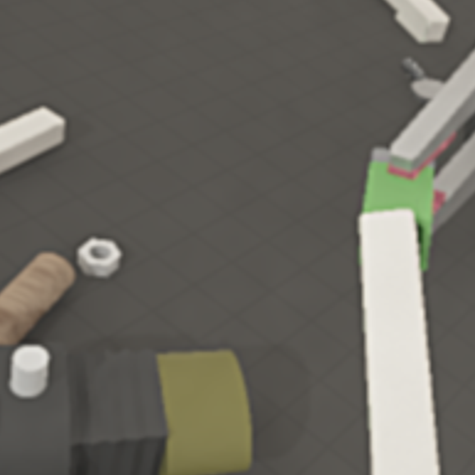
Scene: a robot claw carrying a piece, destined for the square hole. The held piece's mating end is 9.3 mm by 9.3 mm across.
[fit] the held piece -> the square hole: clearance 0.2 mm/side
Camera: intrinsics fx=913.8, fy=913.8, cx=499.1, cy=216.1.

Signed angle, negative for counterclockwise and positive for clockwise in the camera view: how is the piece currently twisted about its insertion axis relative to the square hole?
-9.7°
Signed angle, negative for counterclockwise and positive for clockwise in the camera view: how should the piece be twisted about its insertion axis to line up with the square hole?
9.7°
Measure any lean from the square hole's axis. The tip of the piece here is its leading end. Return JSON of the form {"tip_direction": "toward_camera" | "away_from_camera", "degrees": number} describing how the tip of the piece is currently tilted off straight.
{"tip_direction": "toward_camera", "degrees": 17.7}
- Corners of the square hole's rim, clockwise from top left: (370, 219), (423, 224), (419, 265), (368, 261)
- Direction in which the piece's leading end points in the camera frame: [-0.13, -0.80, 0.59]
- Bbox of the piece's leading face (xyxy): [359, 209, 416, 245]
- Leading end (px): (388, 227)
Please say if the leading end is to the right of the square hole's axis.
No
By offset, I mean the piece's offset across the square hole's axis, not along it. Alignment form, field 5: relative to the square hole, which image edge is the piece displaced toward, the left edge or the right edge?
Left edge
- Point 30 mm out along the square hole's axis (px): (384, 354)
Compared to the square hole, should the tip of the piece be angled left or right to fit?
Right.
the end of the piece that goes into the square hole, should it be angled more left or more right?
right
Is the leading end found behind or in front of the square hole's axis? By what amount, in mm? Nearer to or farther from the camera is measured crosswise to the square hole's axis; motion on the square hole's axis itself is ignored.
5 mm in front
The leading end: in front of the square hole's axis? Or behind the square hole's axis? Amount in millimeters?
5 mm in front
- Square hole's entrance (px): (395, 243)
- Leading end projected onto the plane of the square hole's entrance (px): (389, 220)
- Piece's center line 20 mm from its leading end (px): (395, 323)
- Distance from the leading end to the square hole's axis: 5 mm
